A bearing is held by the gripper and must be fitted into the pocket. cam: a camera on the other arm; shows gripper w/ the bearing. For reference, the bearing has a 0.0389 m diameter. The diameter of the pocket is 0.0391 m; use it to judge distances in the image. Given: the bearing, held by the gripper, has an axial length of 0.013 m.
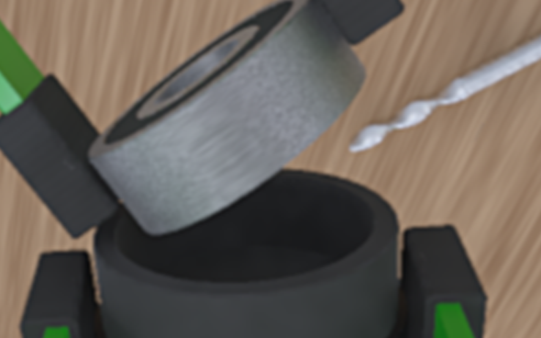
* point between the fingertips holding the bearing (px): (230, 116)
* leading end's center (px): (250, 147)
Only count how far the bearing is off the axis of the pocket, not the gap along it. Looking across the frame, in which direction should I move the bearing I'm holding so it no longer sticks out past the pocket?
To the left.
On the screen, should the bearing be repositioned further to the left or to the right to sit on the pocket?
It should be repositioned further to the left.
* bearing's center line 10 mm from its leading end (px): (210, 91)
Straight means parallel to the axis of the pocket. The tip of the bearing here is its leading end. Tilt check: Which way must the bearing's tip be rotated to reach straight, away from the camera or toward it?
The tip must be rotated 5° away from the camera.
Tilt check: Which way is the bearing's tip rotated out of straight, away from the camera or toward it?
The tip is rotated 5° toward the camera.
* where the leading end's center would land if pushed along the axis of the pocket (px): (254, 220)
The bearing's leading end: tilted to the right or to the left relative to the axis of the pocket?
right
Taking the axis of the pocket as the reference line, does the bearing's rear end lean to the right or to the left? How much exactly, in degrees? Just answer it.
32° left
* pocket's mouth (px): (243, 222)
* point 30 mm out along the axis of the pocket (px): (230, 21)
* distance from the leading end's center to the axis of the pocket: 1.8 mm
